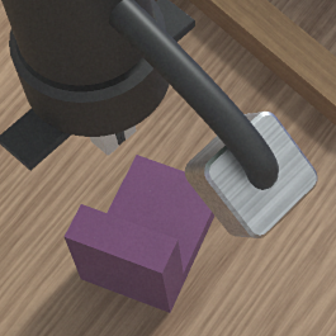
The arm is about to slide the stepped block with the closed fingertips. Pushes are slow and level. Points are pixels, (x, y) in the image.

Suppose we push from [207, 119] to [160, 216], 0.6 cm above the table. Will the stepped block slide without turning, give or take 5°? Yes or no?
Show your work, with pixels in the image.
In the image, it goes mostly down.
The center of mass is at [140, 243]. Projected to the push's height, it's at [142, 253].
The push's line passes through the center of mass.
Pushing down, through the center of mass, slides it with almost no turn.
Answer: Yes
